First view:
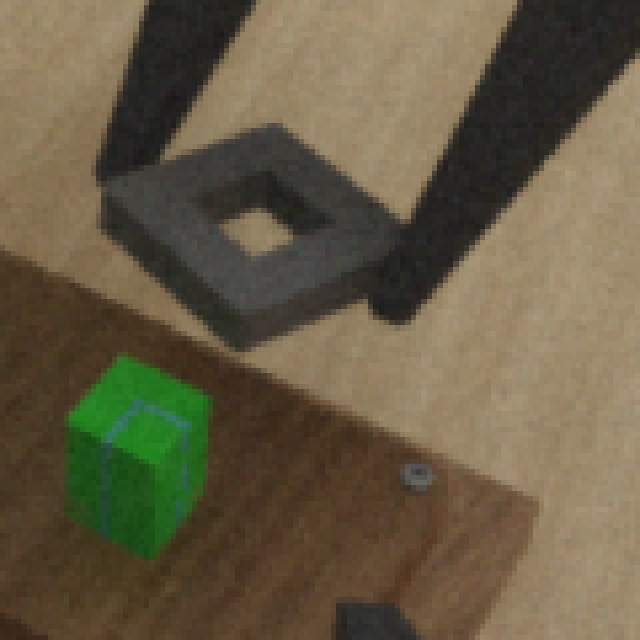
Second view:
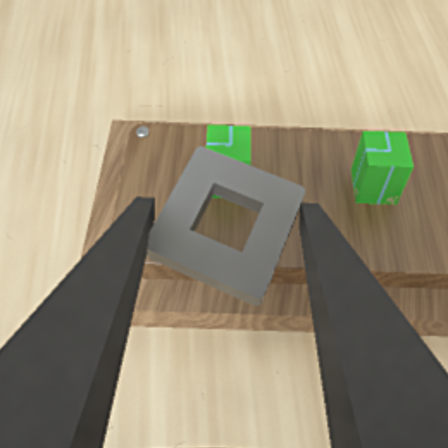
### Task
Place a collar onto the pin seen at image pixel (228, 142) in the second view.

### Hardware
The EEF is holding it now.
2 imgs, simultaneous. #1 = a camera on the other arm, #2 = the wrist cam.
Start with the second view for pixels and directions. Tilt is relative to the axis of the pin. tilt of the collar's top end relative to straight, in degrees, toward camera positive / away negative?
+7.3°

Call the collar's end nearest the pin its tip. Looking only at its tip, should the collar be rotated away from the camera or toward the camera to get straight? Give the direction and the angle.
Toward the camera, 7.3°

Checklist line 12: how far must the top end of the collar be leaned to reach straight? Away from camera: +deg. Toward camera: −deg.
7.3°

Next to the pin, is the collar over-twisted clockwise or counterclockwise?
clockwise

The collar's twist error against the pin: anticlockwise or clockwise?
The twist error is clockwise.

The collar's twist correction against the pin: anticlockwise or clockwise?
The twist correction is anticlockwise.

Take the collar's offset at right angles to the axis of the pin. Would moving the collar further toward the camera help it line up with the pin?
No

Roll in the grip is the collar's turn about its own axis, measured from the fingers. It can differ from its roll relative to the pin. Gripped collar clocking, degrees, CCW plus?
-22.1°

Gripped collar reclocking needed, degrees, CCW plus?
+22.1°

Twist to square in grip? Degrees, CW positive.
-22.1°
